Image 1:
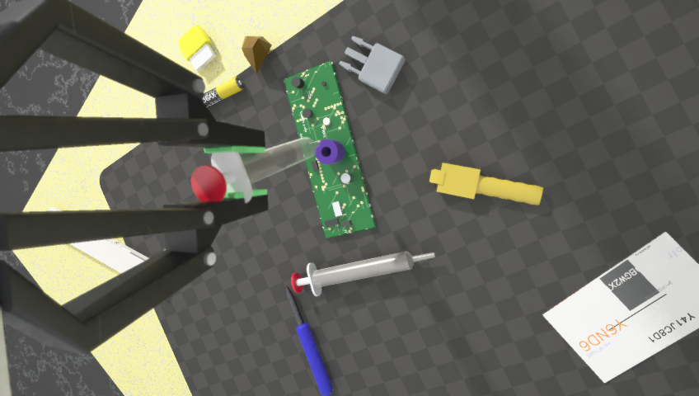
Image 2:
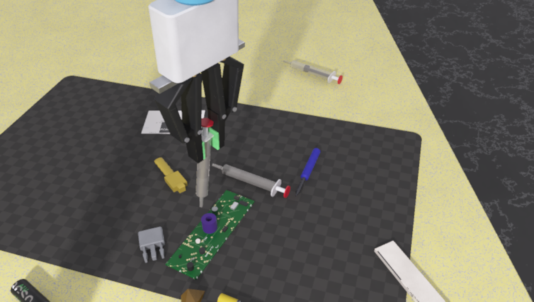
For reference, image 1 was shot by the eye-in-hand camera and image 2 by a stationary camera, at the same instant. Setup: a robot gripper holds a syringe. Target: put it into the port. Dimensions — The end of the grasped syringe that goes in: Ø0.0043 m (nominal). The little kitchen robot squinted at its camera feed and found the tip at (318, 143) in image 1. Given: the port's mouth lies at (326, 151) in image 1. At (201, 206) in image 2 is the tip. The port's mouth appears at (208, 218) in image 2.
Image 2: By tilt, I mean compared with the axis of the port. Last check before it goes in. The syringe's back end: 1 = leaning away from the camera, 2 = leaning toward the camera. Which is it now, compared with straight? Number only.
1

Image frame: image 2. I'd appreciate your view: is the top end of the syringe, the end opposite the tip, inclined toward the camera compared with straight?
No

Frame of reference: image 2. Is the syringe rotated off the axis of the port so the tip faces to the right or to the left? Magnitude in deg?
9° left

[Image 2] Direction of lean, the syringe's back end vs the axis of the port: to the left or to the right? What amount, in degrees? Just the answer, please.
9° right
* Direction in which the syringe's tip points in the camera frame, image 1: [0.32, -0.27, 0.91]
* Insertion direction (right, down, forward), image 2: [0.02, 0.75, 0.66]

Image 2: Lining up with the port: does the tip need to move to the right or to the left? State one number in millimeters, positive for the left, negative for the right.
-6.0
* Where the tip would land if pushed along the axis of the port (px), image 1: (331, 144)
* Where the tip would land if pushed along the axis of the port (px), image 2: (203, 219)
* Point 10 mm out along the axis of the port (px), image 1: (320, 151)
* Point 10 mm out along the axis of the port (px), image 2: (207, 213)
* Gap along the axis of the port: 22.5 mm
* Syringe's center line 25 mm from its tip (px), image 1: (301, 149)
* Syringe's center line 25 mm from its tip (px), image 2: (202, 188)

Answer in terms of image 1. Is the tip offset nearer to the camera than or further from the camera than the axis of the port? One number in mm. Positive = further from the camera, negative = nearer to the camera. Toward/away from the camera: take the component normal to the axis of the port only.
-3.3

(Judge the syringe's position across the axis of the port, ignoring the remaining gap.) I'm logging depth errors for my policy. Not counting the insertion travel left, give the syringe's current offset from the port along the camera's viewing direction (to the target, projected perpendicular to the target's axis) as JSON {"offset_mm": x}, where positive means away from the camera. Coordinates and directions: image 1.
{"offset_mm": -3.3}
